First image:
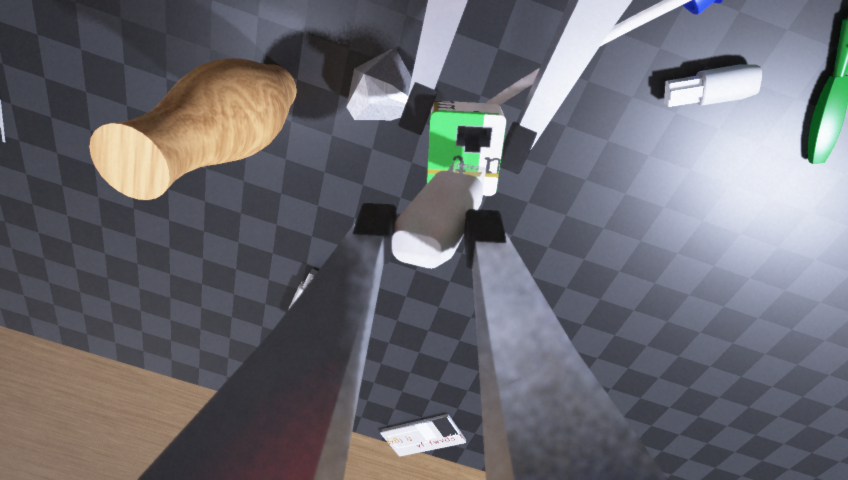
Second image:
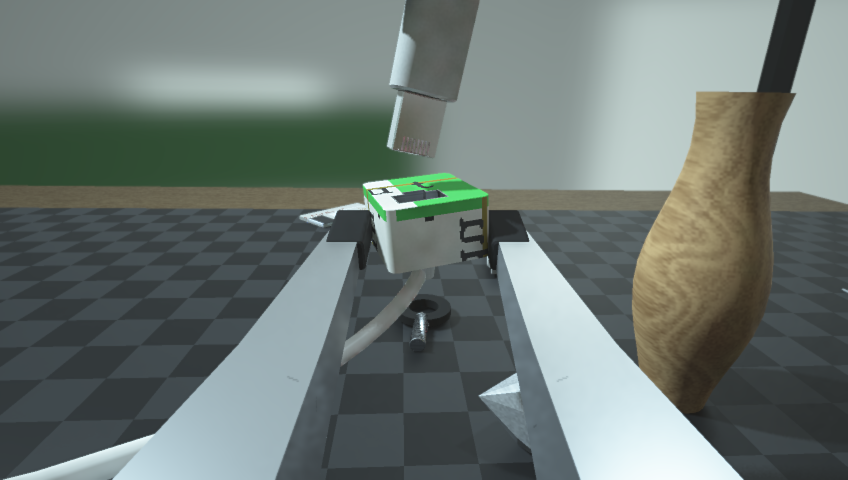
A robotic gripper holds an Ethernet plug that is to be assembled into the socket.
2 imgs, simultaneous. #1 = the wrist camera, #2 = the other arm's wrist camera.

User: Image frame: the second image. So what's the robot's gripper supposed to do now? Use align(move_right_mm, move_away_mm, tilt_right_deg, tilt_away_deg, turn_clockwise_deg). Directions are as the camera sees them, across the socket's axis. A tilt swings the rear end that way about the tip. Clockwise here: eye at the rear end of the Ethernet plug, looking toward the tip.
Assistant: align(1.5, -10.2, -16, -5, 0)
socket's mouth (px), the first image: (474, 136)
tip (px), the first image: (468, 172)
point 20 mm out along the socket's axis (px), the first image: (477, 156)
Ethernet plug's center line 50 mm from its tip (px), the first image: (421, 242)
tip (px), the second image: (410, 152)
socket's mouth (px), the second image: (419, 196)
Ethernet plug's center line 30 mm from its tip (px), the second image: (435, 33)
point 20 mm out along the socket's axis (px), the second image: (413, 114)
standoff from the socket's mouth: 9.4 mm
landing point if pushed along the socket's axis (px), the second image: (412, 187)
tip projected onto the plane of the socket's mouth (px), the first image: (467, 163)
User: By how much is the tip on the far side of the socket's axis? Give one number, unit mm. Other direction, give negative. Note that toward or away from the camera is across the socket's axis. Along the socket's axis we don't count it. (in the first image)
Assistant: 9.6
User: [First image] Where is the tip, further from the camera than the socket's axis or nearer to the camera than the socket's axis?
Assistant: further
